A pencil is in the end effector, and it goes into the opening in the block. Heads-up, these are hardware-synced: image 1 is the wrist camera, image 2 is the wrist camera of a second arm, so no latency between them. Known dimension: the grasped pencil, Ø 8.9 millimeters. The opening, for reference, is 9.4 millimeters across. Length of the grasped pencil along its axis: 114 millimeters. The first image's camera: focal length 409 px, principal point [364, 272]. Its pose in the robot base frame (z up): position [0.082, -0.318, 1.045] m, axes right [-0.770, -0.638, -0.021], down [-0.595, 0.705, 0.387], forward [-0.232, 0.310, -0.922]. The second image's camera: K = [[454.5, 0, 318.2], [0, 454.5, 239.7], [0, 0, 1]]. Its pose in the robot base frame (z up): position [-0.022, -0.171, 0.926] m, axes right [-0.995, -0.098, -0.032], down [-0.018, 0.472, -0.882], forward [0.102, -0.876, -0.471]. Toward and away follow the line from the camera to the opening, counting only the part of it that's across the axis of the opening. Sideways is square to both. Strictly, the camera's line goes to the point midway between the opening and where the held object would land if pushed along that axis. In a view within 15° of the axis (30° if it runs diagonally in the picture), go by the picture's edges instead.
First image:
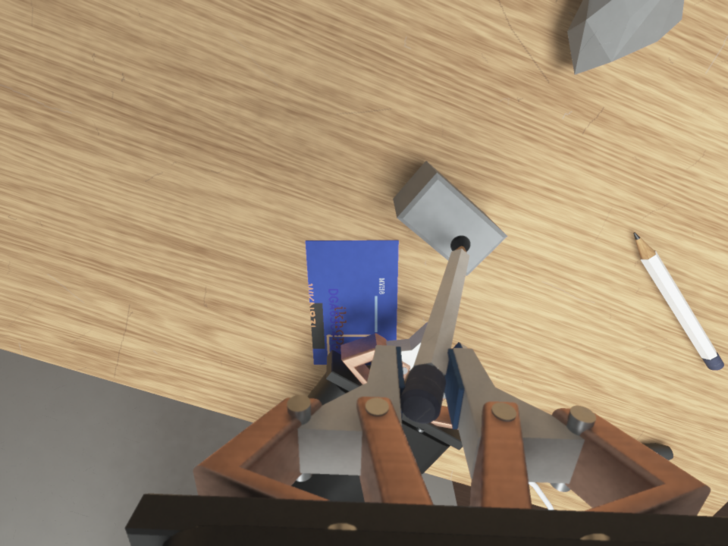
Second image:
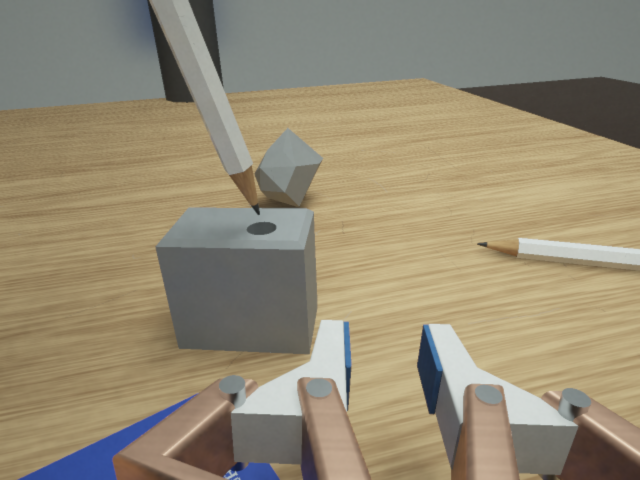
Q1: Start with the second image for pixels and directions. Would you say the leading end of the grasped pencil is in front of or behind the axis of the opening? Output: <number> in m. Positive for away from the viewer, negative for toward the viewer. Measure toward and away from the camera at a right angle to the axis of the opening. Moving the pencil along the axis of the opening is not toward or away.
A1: 0.0008
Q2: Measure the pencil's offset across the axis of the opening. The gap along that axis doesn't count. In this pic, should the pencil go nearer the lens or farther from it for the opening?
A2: Nearer
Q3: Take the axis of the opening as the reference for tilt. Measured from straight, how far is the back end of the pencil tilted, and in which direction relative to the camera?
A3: 6°, toward the camera
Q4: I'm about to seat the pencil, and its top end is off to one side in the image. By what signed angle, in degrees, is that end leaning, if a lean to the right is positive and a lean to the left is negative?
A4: -15°
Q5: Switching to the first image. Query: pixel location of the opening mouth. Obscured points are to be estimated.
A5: [460, 244]
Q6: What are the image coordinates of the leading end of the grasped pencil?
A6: [462, 246]
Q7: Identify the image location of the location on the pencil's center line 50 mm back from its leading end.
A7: [451, 289]
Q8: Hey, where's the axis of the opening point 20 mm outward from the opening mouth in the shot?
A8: [469, 260]
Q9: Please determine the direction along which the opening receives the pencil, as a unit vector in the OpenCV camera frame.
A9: [0.02, -0.39, 0.92]
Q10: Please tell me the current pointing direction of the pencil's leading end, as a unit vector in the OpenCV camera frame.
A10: [0.29, -0.36, 0.89]
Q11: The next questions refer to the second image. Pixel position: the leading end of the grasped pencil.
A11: [258, 214]
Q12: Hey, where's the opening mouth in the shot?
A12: [261, 228]
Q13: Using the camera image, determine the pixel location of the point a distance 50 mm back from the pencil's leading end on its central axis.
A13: [190, 51]
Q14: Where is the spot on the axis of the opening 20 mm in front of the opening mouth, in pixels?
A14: [255, 167]
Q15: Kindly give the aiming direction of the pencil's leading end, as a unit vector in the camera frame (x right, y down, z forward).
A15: [0.26, 0.77, 0.58]
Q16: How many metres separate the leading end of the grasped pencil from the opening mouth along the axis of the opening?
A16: 0.0045 m
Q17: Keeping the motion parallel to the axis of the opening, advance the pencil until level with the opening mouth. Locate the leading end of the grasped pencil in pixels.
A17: [260, 227]
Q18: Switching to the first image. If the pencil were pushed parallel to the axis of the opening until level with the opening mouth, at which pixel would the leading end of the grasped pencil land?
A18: [460, 243]
